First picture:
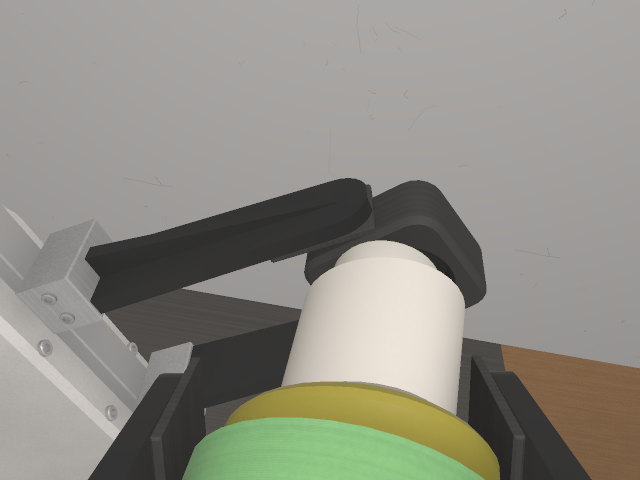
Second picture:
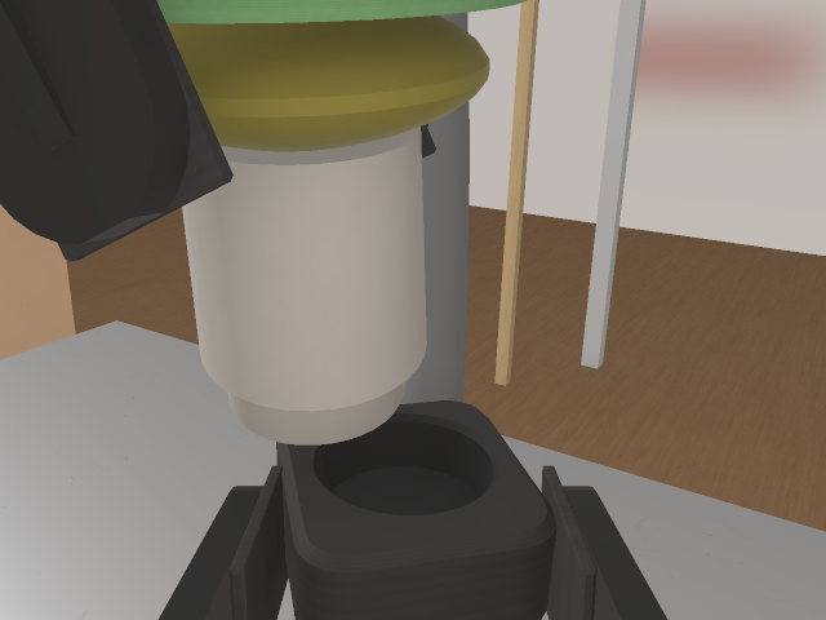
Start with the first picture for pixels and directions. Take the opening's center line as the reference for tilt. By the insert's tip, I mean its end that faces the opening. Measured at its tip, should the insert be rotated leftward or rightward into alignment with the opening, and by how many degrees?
Leftward, 6°

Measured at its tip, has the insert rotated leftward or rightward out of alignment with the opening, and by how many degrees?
Rightward, 6°

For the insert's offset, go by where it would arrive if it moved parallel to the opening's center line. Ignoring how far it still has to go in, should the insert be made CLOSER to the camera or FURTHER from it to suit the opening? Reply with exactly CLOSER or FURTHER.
FURTHER

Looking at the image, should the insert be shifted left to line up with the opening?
No

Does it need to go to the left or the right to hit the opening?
right

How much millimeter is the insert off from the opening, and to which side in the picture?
3.4 mm to the left
